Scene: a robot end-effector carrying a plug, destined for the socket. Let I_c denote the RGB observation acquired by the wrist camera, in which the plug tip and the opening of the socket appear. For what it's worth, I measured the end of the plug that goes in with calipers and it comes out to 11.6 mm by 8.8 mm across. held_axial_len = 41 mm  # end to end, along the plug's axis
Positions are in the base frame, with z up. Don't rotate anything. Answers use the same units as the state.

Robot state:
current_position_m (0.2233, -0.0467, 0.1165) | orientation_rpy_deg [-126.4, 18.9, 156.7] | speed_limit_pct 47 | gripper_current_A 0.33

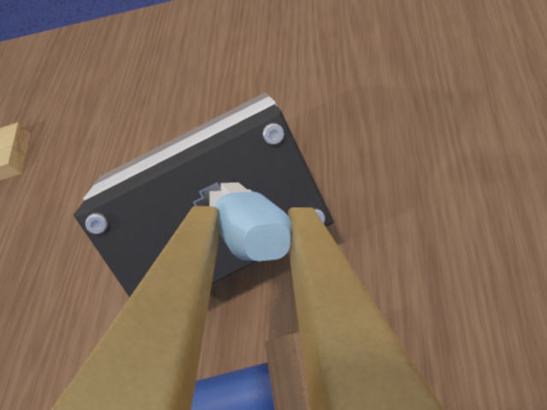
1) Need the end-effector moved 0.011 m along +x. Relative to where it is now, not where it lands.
(0.0110, 0.0000, 0.0000)

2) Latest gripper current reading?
0.33 A
